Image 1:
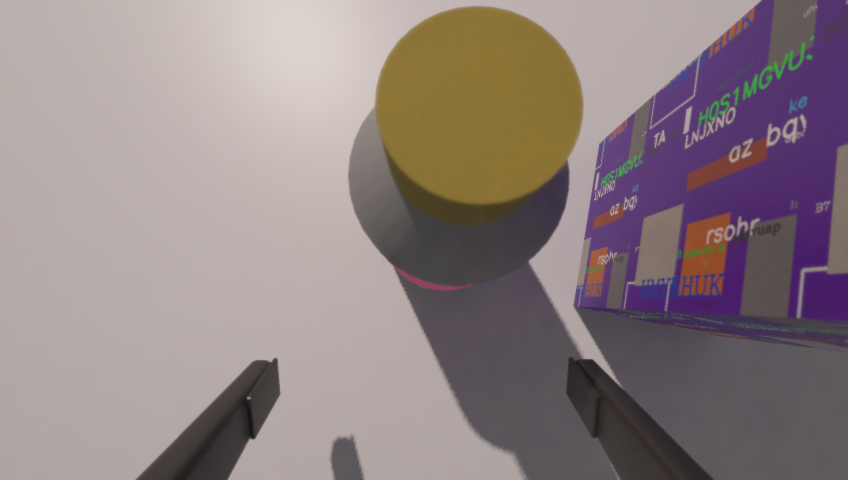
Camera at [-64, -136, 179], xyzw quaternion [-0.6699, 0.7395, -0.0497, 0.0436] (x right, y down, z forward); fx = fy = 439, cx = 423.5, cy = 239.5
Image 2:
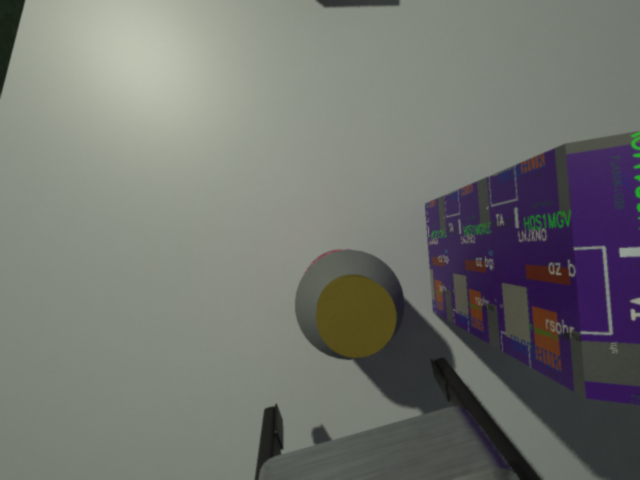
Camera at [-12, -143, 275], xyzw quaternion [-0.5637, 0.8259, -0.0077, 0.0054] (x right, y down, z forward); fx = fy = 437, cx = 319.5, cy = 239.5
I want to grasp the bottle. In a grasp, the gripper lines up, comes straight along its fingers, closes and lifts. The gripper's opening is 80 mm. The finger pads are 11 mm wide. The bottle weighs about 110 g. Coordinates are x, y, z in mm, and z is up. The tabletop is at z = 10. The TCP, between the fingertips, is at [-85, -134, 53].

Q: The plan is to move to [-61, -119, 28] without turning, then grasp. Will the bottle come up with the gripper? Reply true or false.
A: false
